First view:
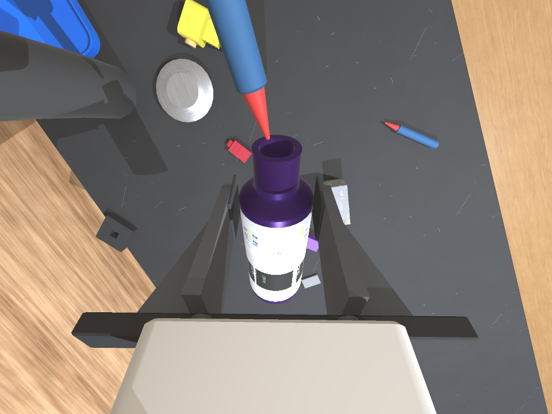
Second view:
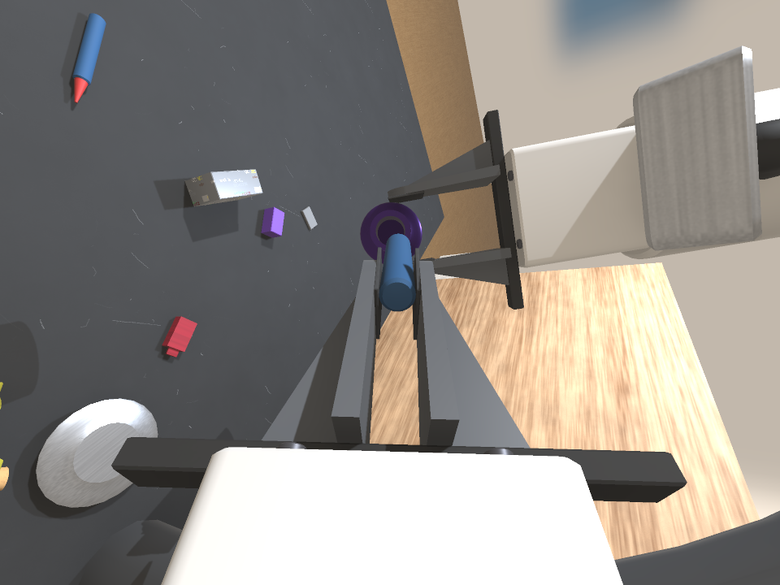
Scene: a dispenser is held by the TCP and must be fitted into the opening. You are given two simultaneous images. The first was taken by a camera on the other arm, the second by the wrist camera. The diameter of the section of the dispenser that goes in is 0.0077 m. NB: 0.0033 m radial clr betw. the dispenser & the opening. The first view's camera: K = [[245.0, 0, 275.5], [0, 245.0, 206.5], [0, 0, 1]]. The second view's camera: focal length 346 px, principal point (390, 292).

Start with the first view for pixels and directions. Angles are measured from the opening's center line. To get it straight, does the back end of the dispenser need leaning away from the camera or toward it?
Toward the camera

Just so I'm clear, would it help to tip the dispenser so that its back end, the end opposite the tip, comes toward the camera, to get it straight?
Yes

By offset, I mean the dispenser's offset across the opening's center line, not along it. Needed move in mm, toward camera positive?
-3 mm

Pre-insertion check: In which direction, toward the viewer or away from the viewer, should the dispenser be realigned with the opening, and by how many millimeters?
Away from the viewer, 3 mm

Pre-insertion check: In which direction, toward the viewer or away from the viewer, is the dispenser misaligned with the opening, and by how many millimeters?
Toward the viewer, 3 mm

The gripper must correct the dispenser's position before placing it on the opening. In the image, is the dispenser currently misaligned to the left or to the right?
To the left

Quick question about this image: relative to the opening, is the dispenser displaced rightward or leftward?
It's displaced leftward.

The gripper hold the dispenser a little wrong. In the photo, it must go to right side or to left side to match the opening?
Right side

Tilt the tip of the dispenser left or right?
Left

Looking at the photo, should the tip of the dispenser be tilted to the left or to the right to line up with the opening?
To the left.

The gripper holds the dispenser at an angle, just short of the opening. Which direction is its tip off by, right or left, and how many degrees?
Right, 15 degrees
